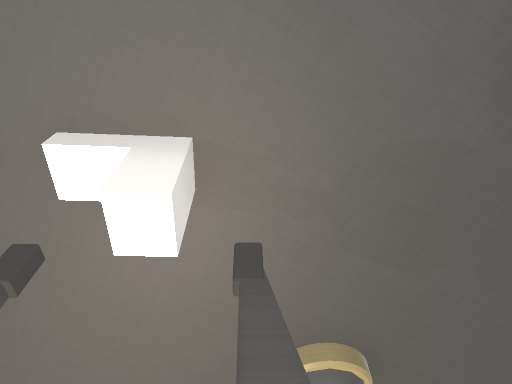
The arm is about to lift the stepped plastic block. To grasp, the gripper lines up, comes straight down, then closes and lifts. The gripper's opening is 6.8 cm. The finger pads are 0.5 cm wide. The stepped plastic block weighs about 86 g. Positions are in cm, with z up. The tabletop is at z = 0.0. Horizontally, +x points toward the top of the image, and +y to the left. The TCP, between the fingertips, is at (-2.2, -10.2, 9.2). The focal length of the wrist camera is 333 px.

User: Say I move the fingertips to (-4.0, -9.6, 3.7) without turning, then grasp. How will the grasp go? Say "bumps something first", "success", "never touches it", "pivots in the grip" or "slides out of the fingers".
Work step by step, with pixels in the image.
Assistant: Open fingertips: (96, 205) and (226, 204)
Their height above the table: 3.7 cm
Way in: clear.
The fingers overlap it by 2.6 cm from their tips.
Width at the pads: 3.0 cm
Once gripped, the pads press on it head-on.
Weight: about 86 g
Center of mass: (138, 183), 1.4 cm horizontally from the middle of where it's gripped
The pads can hold that.
Answer: success

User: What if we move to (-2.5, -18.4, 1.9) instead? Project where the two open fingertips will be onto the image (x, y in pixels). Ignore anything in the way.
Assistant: (263, 162) and (386, 162)

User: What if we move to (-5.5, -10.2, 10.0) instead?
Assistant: (61, 330) and (237, 328)
